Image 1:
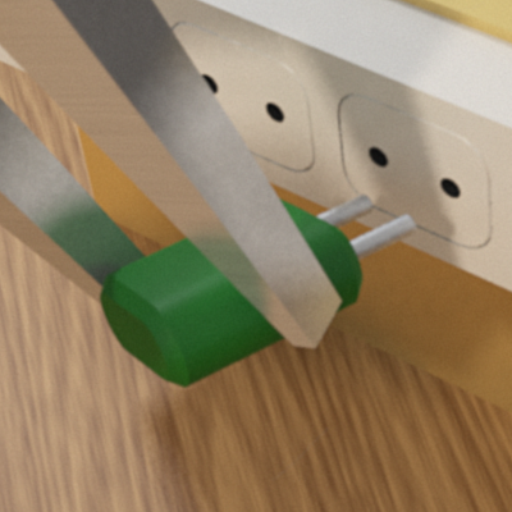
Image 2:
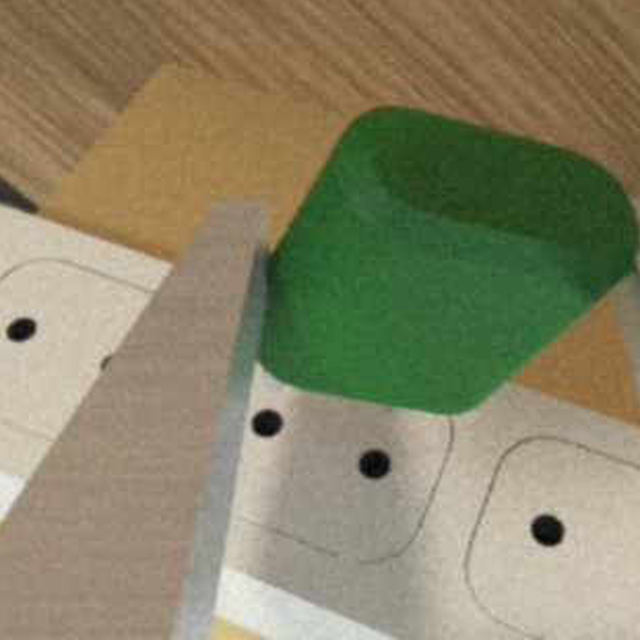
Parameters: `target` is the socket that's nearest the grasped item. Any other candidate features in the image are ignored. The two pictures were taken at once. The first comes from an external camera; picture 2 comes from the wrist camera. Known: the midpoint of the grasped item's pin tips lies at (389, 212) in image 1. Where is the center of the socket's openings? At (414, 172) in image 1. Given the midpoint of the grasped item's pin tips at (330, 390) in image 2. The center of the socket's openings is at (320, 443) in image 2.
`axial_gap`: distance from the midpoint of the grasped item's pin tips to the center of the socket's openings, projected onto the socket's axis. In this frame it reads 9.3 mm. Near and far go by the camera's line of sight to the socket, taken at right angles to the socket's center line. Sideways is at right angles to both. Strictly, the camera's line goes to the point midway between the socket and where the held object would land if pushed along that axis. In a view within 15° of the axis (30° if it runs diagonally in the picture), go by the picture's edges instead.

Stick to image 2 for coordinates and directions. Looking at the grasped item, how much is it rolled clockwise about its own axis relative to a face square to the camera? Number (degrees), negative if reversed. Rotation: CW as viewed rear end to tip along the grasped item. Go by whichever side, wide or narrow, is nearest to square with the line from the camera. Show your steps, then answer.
Across its tip, its midline runs from (259, 377) to (399, 403)
Square to the camera, that would run from (275, 342) to (386, 439)
So it's rolled about 34° anticlockwise
Final answer: -34

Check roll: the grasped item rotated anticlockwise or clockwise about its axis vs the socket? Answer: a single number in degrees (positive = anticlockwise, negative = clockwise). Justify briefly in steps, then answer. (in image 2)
Across its tip, its midline runs from (259, 377) to (399, 403)
Matched to the socket, that would run from (267, 353) to (393, 428)
So it's rolled about 22° anticlockwise
Final answer: 22

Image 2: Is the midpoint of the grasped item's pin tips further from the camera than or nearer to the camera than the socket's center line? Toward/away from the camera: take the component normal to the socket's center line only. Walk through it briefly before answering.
Image 2: tip at (330, 390), socket at (320, 443)
Image 1: tip at (389, 212), socket at (414, 172)
Let g be the gap along the axis, d the offset away from image 2's camera, and s the offset to the right in image 2
s ≈ 2.0 mm
In image 2 it looks 7.9 mm out along the axis: 0.49 g + 0.87 d - 0.01 s = 7.9
In image 1 it looks 9.6 mm out along the axis: 0.8 g + 0.29 d + 0.52 s = 9.6
Solving: g = 9.3 mm, d = 3.9 mm
Final answer: Further

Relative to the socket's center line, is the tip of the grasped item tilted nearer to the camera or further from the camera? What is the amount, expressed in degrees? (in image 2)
10 deg further

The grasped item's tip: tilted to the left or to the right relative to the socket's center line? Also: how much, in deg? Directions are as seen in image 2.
19 deg left

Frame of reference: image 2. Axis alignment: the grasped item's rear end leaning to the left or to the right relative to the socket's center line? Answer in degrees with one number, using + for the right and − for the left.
19
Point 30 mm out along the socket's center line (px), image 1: (330, 254)
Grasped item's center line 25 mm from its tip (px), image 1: (290, 260)
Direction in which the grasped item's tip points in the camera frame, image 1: [0.83, -0.44, 0.33]
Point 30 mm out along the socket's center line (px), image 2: (315, 336)
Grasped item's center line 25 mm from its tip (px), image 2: (387, 322)
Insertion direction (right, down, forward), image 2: [-0.03, 0.70, 0.71]
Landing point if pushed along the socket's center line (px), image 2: (331, 421)
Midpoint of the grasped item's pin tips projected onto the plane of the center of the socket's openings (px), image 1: (414, 187)
